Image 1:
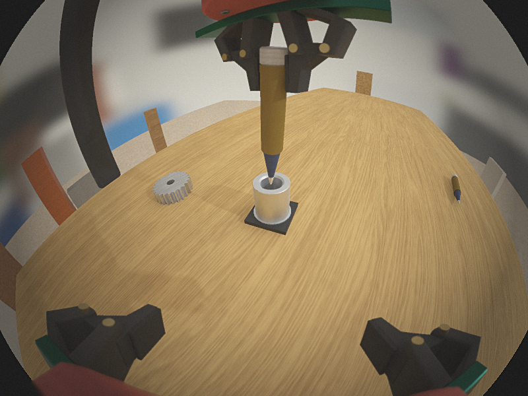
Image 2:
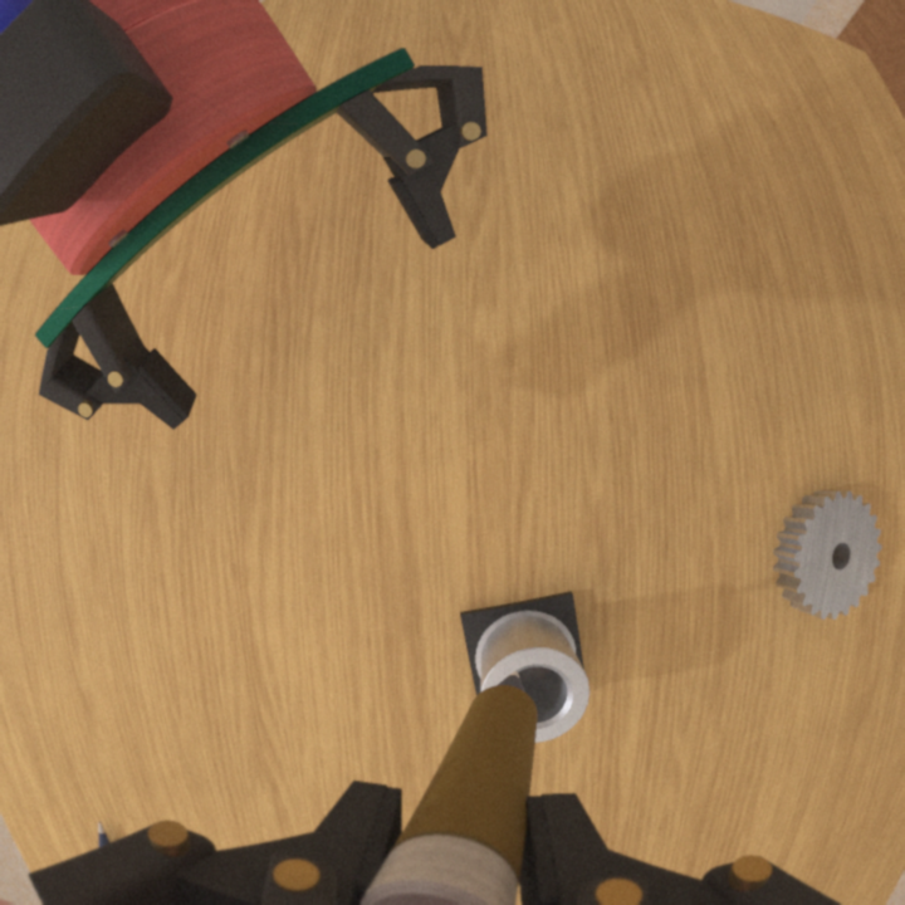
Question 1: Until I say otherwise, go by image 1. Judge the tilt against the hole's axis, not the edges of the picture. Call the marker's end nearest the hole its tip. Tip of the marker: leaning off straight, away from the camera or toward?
Away
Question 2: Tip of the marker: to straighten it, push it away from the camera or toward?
Toward
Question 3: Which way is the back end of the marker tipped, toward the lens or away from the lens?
Toward the lens
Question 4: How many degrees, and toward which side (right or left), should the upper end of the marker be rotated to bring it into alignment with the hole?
3° to the left
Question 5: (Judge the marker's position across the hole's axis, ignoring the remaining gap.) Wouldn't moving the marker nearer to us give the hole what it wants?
No
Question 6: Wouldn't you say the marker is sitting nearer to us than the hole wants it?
Yes
